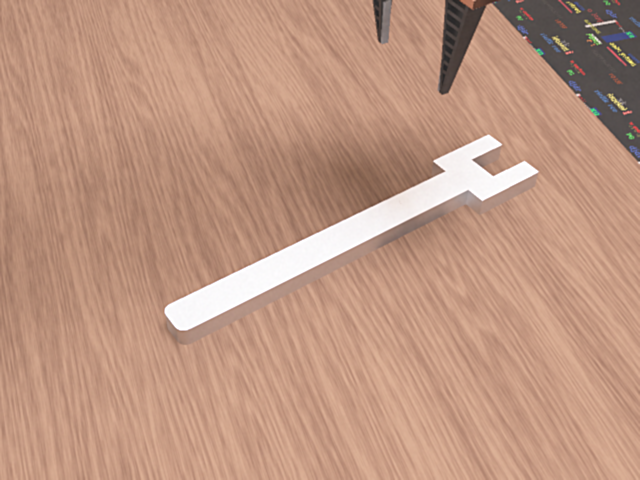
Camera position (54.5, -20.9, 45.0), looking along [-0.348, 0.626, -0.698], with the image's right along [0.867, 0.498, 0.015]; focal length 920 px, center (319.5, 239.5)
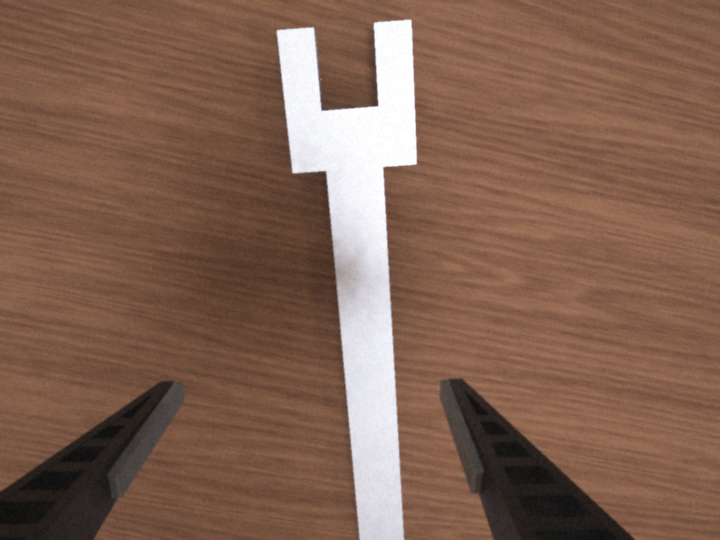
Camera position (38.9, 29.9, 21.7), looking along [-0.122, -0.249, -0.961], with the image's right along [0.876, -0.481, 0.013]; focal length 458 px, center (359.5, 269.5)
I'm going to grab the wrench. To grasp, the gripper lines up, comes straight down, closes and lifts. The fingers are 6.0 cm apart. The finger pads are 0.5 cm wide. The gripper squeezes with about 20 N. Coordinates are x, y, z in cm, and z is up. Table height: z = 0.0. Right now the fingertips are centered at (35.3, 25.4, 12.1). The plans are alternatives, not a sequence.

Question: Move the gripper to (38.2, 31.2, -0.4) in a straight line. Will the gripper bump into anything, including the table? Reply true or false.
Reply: true

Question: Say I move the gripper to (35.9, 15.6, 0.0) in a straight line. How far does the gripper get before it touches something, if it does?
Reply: About 13.8 cm

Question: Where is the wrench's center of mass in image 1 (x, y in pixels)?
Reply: (373, 228)
